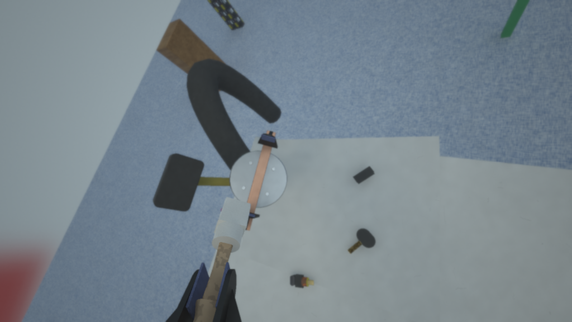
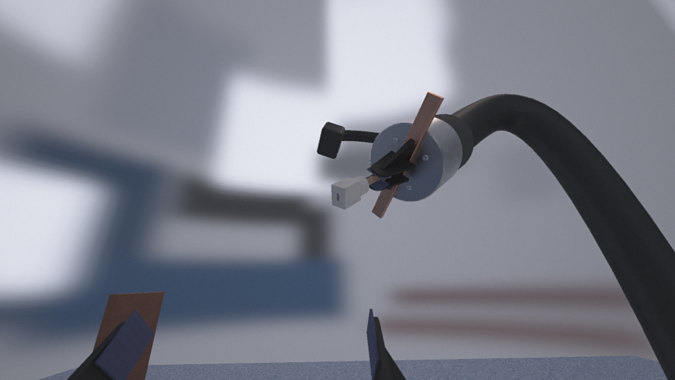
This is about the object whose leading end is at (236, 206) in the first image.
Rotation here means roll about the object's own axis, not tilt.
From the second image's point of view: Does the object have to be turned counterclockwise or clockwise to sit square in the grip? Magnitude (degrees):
Clockwise, 22°

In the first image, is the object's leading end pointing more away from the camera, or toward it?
Away
